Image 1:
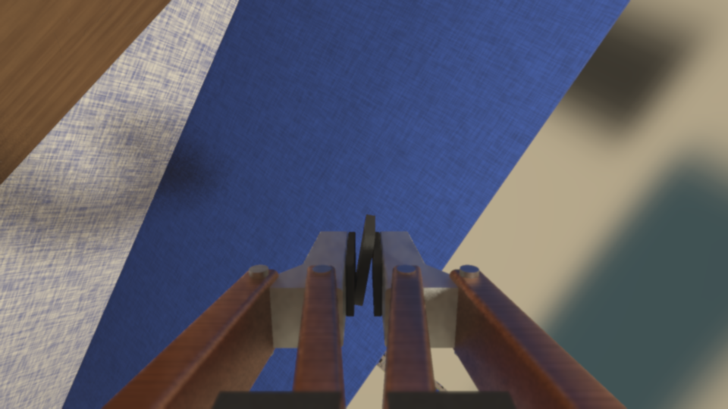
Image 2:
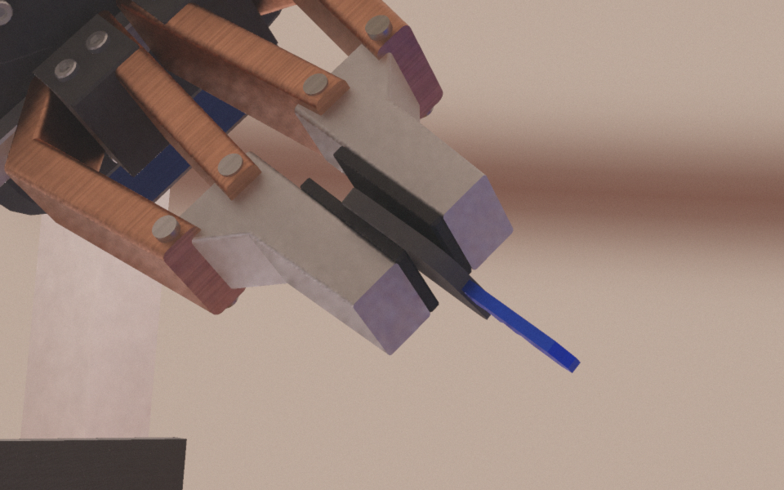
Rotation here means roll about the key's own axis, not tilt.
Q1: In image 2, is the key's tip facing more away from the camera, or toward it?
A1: Toward
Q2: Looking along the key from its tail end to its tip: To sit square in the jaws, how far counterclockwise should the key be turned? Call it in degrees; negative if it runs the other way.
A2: 9
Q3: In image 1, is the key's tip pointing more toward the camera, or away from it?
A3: Away
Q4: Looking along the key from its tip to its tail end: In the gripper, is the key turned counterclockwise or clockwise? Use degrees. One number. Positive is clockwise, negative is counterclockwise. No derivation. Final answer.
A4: -9
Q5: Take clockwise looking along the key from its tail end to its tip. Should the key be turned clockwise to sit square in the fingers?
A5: No
